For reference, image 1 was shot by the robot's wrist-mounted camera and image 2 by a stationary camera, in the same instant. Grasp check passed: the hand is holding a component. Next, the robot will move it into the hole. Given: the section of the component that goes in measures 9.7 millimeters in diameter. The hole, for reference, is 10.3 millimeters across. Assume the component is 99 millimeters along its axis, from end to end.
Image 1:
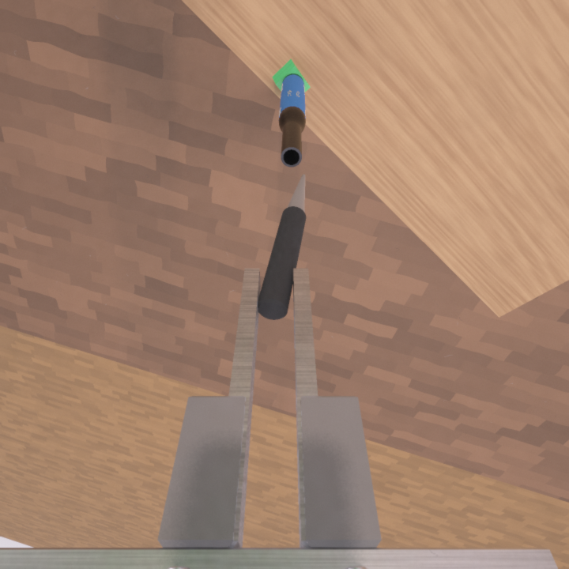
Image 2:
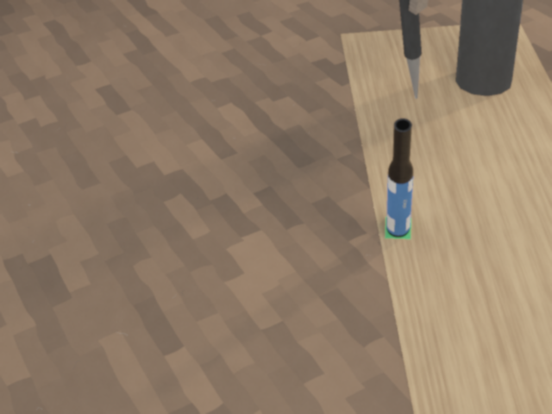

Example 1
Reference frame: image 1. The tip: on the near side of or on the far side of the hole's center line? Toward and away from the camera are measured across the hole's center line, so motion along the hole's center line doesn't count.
Near side

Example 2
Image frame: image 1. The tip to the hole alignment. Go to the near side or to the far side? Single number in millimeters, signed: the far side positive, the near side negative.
4

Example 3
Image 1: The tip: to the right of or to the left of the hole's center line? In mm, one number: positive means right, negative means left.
7

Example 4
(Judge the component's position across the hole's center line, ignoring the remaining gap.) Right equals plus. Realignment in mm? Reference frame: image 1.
-7 mm

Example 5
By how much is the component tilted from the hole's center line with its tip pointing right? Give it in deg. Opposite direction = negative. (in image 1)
7.6

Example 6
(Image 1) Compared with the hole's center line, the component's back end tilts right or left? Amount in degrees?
Left, 7.6°

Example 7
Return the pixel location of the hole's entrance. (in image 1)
[291, 157]

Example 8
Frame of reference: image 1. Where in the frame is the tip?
[303, 175]

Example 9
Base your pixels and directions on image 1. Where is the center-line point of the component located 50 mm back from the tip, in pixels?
[290, 230]

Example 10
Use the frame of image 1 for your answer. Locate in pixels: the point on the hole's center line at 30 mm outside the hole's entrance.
[290, 182]

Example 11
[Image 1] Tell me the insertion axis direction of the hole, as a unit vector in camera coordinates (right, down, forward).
[0.02, -0.71, 0.70]

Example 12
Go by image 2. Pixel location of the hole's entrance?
[402, 125]

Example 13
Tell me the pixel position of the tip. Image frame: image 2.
[416, 97]

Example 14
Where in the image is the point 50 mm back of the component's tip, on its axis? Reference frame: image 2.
[411, 40]

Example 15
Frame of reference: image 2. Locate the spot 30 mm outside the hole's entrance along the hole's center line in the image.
[404, 96]

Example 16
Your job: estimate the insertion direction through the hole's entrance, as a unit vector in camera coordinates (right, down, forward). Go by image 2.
[0.09, 0.57, 0.82]

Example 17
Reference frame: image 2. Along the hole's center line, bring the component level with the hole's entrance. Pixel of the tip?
[414, 126]

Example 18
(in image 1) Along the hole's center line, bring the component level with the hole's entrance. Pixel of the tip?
[303, 150]

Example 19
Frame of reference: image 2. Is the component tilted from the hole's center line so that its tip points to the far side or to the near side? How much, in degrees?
Near side, 4.7°
